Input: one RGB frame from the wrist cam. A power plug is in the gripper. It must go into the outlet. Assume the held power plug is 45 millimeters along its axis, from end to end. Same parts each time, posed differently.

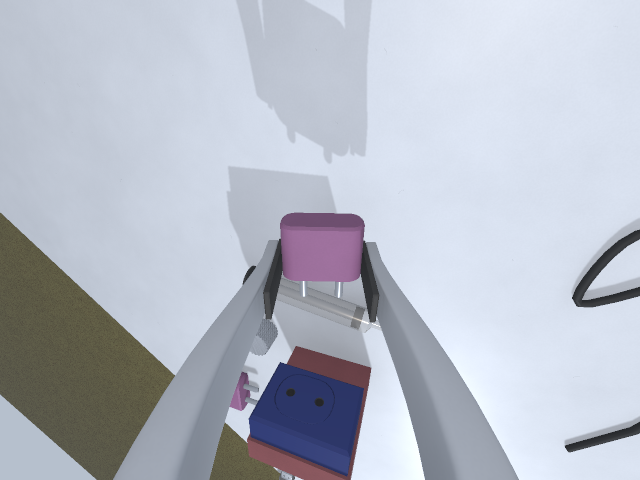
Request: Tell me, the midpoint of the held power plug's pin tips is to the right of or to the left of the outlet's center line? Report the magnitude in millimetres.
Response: Right, 7.9 mm

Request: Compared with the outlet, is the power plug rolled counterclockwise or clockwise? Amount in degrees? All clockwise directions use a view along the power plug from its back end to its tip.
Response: Counterclockwise, 17.3°

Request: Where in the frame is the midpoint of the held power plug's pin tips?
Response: (321, 295)

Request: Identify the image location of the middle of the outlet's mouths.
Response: (304, 397)

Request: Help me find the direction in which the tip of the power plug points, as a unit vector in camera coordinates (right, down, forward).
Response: [-0.01, 0.89, 0.46]

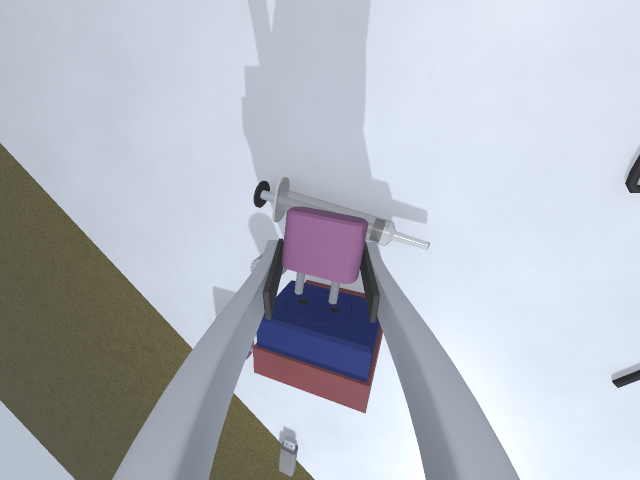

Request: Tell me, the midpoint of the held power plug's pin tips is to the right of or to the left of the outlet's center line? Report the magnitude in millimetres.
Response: Left, 2.1 mm

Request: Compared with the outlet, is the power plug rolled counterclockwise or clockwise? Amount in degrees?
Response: Counterclockwise, 2.0°

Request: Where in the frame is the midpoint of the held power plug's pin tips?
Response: (315, 297)

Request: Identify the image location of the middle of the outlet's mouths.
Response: (318, 305)

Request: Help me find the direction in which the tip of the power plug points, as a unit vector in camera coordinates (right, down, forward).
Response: [-0.14, 0.96, 0.26]

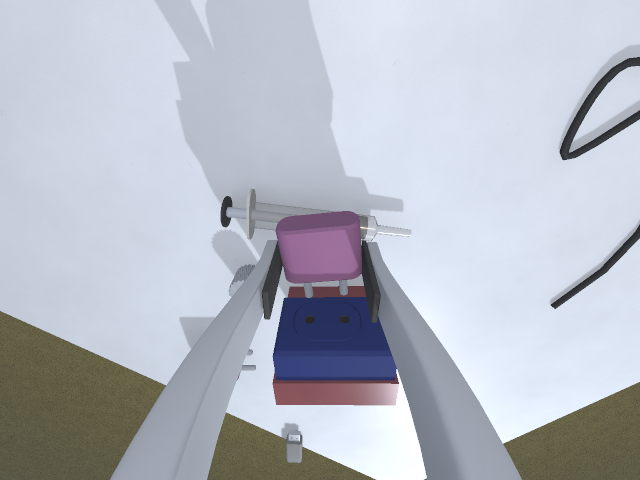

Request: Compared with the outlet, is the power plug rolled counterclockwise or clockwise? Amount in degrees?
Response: 0.0°

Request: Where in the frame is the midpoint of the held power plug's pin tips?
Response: (326, 294)

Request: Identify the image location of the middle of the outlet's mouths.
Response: (327, 319)

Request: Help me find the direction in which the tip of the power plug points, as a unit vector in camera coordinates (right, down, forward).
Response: [0.12, 0.87, 0.48]

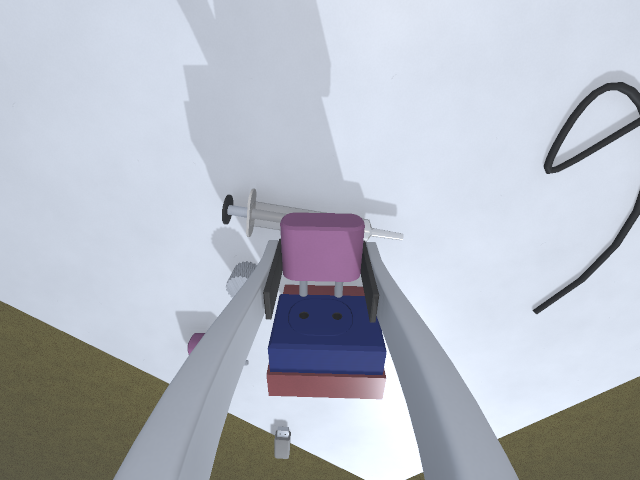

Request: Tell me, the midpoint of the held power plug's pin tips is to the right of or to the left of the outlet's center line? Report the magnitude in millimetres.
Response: 0.0 mm

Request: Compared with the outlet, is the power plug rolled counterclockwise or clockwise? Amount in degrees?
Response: 0.0°

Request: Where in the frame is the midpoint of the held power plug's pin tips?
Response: (320, 295)

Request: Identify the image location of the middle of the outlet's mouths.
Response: (320, 315)

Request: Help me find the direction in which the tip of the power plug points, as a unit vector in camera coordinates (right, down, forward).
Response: [-0.01, 0.89, 0.46]

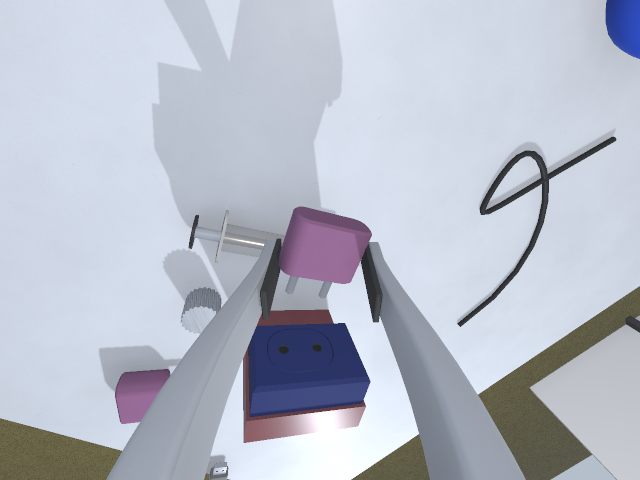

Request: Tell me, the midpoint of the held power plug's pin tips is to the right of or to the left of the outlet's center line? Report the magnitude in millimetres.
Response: Left, 3.4 mm

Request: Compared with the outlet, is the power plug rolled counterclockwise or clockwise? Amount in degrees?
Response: Clockwise, 1.1°

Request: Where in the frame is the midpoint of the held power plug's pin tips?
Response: (305, 294)

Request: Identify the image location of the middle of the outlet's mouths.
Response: (300, 348)

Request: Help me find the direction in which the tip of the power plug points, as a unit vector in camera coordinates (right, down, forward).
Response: [-0.32, 0.87, 0.38]

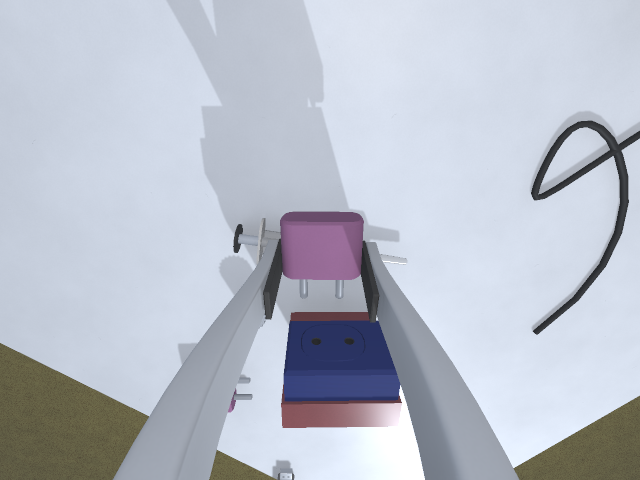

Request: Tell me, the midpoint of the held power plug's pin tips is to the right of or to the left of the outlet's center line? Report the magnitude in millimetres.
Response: Left, 6.9 mm

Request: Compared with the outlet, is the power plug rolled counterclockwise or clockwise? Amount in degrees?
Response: Clockwise, 2.5°

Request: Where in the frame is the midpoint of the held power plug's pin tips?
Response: (321, 296)

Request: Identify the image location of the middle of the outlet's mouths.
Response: (332, 341)

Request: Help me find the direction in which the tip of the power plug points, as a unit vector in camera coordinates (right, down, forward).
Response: [0.00, 0.93, 0.37]

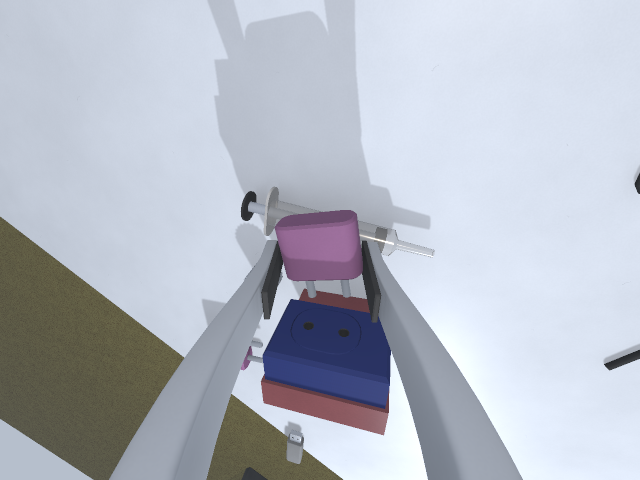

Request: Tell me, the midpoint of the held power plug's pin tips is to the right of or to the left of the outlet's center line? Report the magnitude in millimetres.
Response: Right, 1.3 mm

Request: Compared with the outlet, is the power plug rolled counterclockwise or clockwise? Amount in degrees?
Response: Counterclockwise, 2.3°

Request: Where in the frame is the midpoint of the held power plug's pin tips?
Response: (329, 295)

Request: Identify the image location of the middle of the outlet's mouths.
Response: (325, 329)

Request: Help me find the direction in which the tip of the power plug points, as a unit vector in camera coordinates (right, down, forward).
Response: [0.17, 0.90, 0.39]
